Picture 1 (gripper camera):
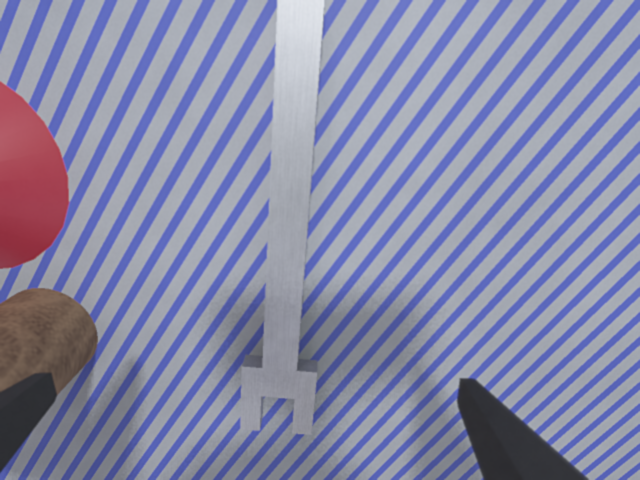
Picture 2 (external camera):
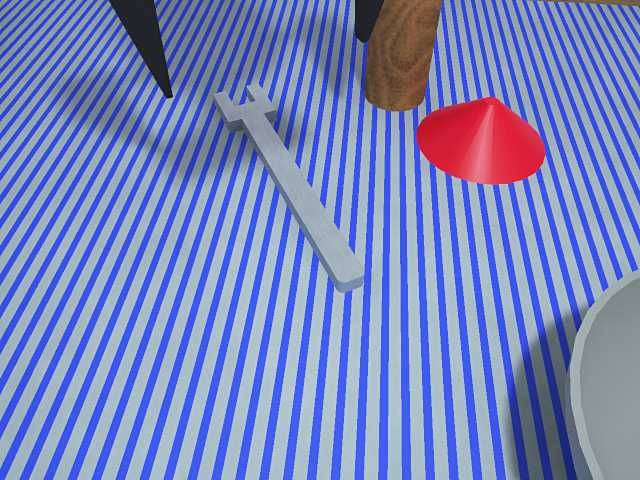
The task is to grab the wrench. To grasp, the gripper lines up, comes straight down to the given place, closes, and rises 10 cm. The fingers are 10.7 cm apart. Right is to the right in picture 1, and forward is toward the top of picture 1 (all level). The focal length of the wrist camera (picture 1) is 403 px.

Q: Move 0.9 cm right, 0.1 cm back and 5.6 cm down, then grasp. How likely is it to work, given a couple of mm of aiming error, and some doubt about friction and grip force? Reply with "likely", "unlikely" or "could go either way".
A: could go either way

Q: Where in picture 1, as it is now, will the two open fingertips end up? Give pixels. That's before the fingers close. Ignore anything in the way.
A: (168, 293) and (437, 295)

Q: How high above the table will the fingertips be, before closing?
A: 0.6 cm

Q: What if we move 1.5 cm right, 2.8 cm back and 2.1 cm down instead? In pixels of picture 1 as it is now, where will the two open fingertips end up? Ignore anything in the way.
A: (155, 412) and (474, 416)

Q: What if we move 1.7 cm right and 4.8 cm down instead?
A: (179, 300) and (463, 303)

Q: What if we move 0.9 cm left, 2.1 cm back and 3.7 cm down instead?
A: (105, 365) and (395, 368)

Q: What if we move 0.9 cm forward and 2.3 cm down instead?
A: (95, 311) and (438, 315)
